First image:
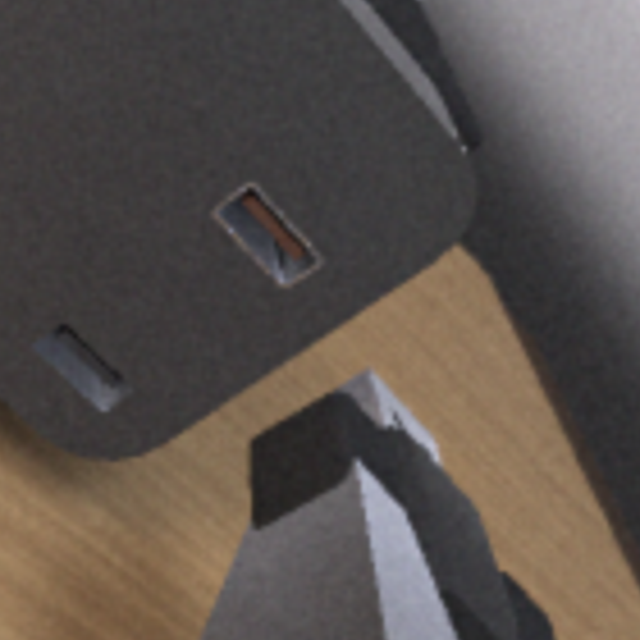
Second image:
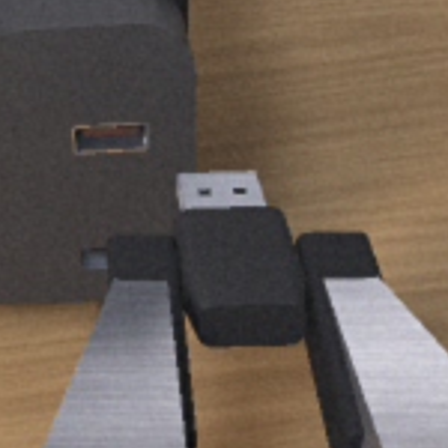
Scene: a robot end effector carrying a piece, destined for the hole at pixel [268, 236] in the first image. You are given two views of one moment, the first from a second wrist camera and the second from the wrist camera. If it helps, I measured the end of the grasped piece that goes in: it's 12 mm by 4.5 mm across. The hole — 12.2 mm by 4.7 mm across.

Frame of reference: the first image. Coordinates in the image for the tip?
(383, 414)

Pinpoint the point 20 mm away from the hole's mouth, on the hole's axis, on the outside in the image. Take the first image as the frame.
(290, 341)

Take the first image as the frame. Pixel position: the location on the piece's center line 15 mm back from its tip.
(410, 508)

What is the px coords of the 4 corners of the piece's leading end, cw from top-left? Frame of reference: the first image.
(331, 389), (369, 365), (434, 438), (397, 460)

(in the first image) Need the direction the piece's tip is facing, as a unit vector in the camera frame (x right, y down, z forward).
[0.00, -0.56, 0.83]

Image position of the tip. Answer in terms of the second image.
(216, 183)

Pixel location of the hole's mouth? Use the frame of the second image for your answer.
(110, 138)

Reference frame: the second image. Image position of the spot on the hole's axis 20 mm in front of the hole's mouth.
(117, 205)

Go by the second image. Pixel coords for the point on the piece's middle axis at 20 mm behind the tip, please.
(236, 262)

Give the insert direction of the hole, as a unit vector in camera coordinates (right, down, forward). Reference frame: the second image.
[0.04, -0.53, 0.85]

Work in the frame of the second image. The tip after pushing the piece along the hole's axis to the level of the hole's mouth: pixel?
(203, 129)

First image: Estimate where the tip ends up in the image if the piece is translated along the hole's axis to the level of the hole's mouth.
(358, 325)

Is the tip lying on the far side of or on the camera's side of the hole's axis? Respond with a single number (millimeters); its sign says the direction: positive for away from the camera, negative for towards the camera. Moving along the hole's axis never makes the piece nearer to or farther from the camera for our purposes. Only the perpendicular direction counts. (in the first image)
14

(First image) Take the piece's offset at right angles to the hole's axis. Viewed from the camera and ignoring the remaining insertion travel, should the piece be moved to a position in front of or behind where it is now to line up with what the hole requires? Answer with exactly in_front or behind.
in_front

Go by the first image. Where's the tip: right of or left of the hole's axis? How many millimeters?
7 mm right

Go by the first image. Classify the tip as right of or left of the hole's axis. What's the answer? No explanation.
right
